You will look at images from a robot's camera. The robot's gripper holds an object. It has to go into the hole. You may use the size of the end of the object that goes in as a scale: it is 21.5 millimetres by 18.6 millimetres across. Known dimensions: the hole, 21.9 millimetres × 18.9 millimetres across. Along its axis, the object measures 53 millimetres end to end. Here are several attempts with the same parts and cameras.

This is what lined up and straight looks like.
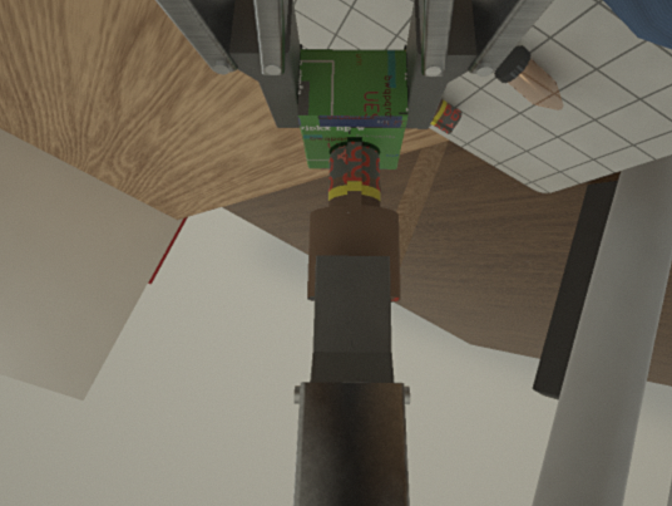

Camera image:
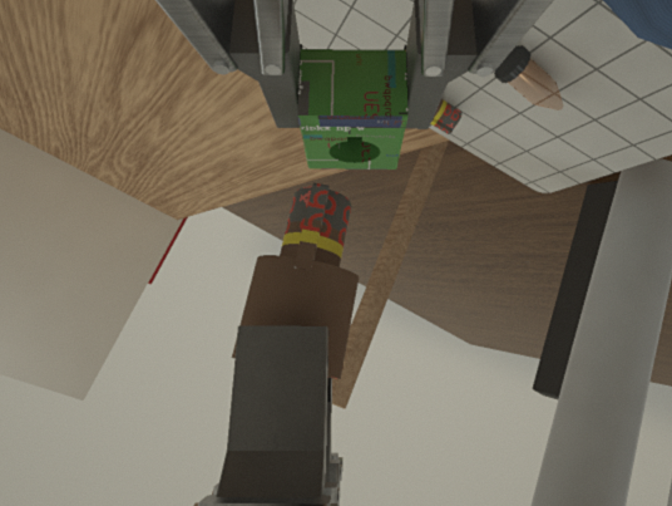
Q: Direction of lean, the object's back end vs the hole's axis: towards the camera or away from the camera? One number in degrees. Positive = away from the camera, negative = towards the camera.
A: -1
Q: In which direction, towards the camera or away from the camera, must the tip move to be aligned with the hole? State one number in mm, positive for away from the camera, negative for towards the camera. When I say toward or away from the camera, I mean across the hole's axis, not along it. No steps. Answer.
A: 18.1
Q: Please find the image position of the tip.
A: (323, 198)
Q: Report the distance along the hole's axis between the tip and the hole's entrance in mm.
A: 24.9 mm

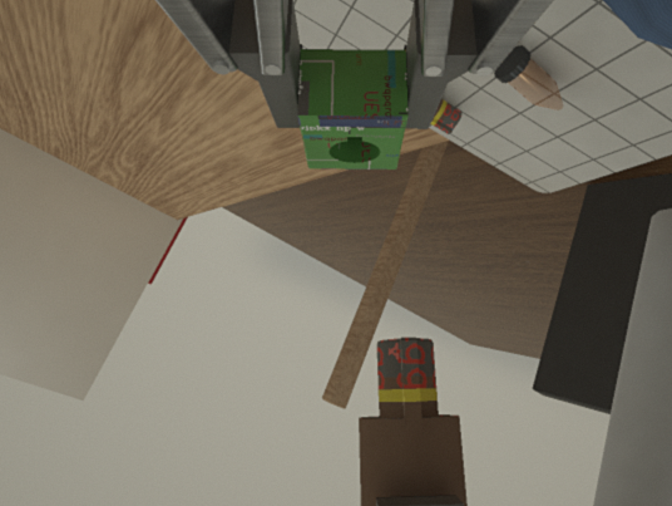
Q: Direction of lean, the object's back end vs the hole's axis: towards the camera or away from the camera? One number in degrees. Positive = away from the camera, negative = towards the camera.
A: -1
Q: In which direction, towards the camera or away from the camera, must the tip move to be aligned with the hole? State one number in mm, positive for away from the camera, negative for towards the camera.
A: -1.4
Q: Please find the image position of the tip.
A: (404, 340)
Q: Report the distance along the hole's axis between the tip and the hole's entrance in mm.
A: 67.4 mm

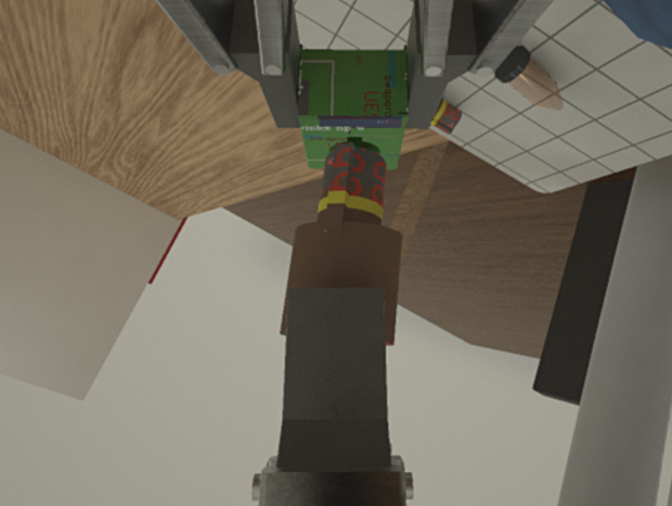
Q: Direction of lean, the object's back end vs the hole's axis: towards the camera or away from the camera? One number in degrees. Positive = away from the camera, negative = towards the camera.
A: -1
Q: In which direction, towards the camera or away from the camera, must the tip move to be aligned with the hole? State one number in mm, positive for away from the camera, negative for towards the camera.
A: 30.2
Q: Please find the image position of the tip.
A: (356, 160)
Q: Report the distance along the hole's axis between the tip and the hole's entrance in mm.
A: 17.2 mm

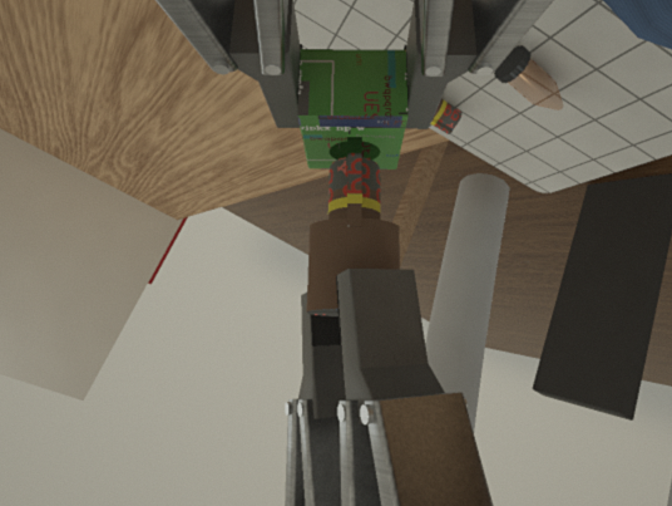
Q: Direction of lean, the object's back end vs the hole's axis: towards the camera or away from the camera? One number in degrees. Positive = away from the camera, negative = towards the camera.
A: 0
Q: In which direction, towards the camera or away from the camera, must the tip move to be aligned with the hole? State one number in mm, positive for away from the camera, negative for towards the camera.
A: 0.0
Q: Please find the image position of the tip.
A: (354, 167)
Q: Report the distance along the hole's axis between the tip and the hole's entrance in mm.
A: 6.0 mm
